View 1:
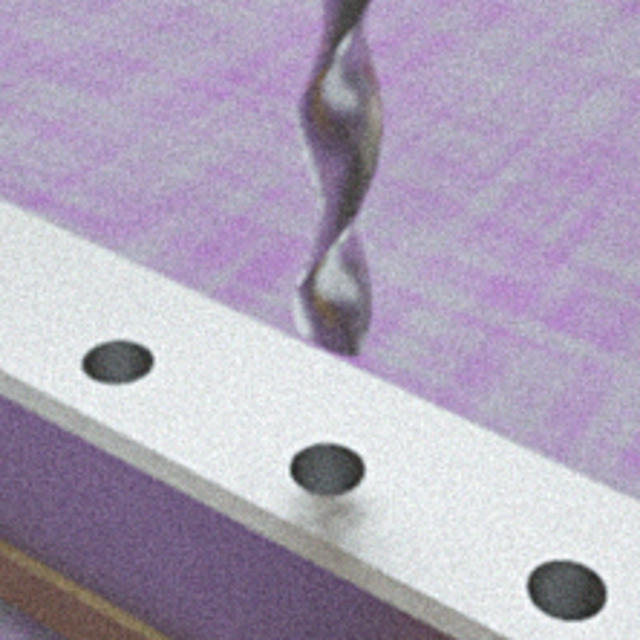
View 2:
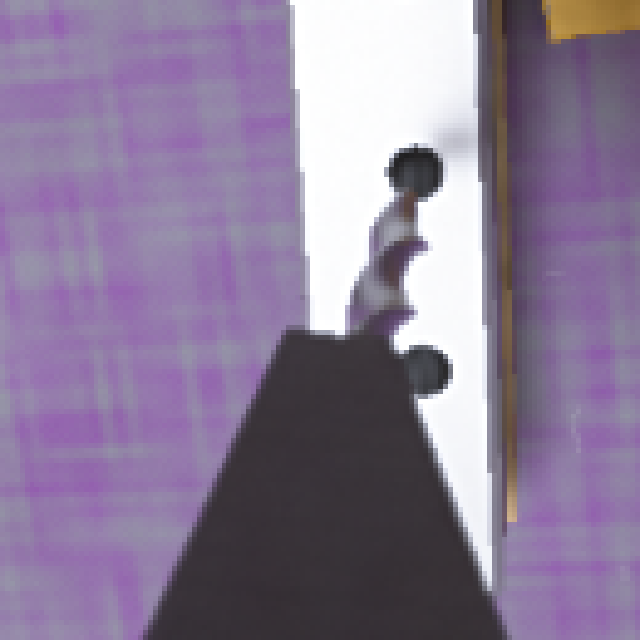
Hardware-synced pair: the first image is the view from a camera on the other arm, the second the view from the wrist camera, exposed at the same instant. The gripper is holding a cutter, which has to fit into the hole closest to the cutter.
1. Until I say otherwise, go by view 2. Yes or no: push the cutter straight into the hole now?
Yes. It's lined up and straight, so push it straight in.

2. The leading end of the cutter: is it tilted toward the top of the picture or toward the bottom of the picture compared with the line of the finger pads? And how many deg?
Down, 7°
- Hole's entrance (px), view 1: (327, 468)
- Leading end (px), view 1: (330, 338)
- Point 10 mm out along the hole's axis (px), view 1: (330, 396)
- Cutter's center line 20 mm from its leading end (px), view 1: (337, 156)
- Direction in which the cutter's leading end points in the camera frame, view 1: [-0.10, 0.74, 0.67]
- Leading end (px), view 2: (406, 216)
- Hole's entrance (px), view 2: (415, 173)
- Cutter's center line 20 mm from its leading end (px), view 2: (390, 278)
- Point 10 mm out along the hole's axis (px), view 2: (409, 196)
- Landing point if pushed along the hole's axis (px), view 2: (417, 173)
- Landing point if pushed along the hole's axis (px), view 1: (326, 470)
